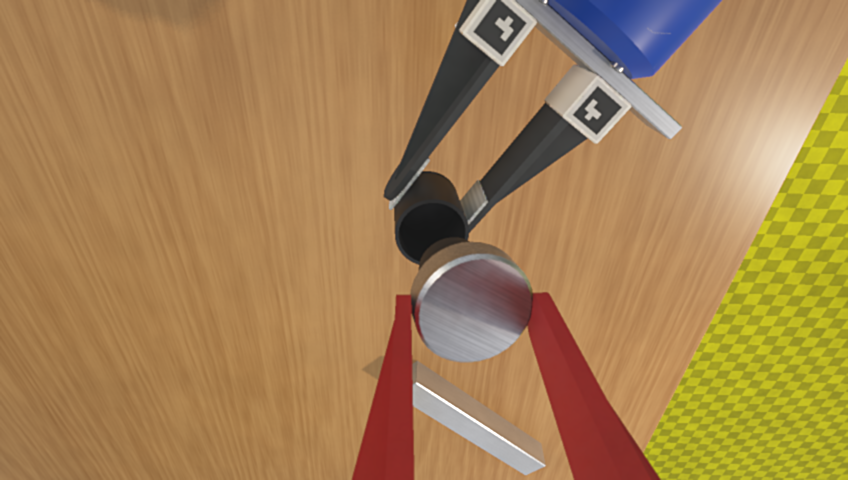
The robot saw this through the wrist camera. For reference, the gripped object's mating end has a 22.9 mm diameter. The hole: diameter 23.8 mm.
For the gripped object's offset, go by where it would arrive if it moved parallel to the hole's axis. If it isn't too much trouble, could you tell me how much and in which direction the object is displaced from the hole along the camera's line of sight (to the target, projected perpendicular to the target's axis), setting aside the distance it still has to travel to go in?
1.5 mm away from the camera
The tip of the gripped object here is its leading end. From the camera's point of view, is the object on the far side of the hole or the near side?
The far side
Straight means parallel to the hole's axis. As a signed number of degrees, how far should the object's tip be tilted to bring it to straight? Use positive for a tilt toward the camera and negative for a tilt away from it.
+3.7°
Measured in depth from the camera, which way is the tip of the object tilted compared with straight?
Away from the camera
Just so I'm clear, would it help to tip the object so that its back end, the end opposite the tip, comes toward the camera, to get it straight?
No
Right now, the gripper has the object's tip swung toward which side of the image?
Left
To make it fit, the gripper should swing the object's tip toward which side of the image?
Right
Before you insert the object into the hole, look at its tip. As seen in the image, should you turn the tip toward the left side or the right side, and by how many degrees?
The right side, 7.6 degrees
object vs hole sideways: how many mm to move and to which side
3.7 mm, left
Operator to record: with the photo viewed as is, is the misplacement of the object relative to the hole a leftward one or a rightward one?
Rightward
